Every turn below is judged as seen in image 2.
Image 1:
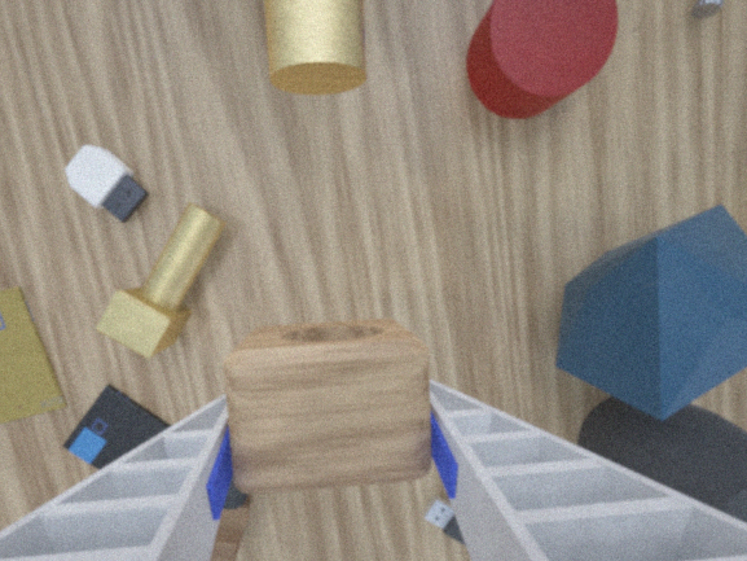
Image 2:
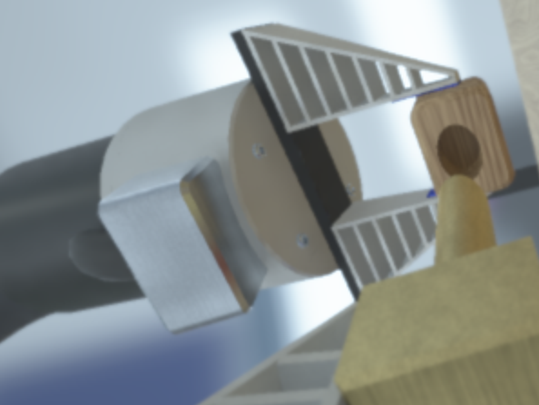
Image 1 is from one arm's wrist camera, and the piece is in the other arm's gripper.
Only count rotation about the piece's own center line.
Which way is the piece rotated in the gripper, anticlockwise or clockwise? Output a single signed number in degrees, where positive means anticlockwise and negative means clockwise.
14
